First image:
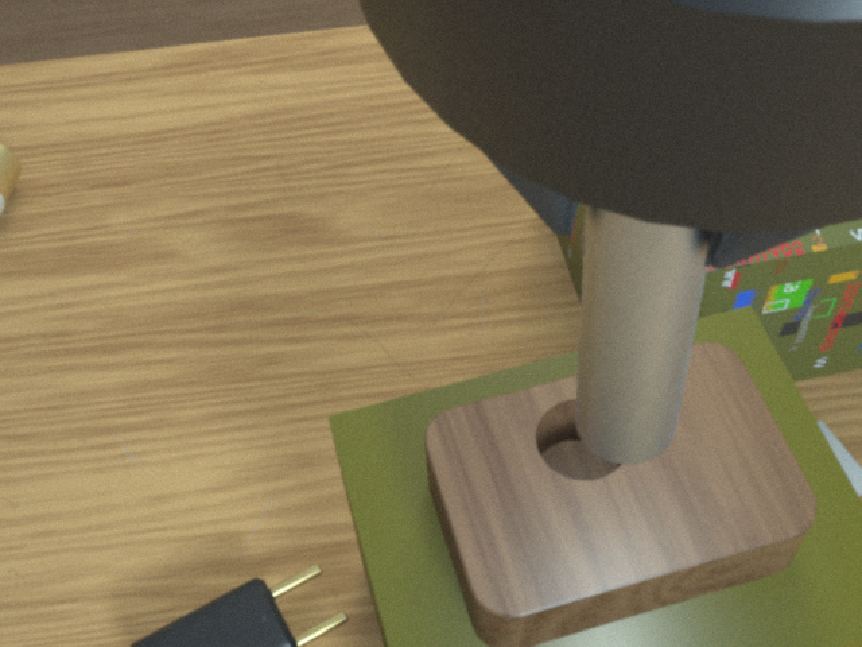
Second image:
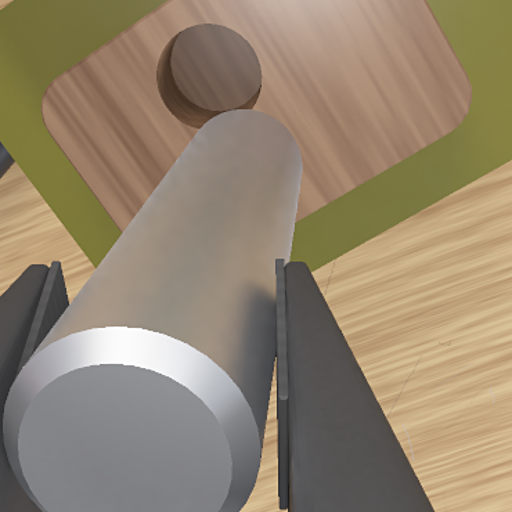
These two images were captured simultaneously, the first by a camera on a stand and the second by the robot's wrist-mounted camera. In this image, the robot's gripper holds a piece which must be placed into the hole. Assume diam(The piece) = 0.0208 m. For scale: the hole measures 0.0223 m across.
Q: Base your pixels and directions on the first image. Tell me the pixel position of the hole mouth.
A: [582, 438]

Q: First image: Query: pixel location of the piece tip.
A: [624, 425]

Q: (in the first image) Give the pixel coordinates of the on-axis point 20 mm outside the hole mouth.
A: [588, 394]

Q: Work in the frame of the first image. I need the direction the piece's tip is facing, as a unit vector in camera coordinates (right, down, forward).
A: [0.08, 0.59, 0.80]

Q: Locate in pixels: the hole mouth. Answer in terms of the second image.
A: [209, 78]

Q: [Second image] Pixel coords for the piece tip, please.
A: [245, 164]

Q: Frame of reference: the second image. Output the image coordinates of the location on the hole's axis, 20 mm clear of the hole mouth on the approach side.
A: [198, 95]

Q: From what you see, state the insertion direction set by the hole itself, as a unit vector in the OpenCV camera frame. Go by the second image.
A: [0.06, -0.36, 0.93]

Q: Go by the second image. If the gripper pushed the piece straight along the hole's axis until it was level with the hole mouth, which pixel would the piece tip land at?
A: [253, 129]

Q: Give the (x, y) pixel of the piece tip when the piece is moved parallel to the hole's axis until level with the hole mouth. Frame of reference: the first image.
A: [612, 487]

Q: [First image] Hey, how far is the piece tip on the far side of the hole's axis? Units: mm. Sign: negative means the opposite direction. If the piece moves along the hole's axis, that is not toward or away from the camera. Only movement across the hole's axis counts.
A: -11

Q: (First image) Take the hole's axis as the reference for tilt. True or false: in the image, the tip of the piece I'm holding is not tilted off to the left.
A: True

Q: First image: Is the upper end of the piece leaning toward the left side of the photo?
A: Yes

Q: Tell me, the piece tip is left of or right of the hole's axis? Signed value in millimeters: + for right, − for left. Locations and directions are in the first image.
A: +9

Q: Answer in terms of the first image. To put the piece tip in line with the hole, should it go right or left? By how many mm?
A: Left, 9 mm
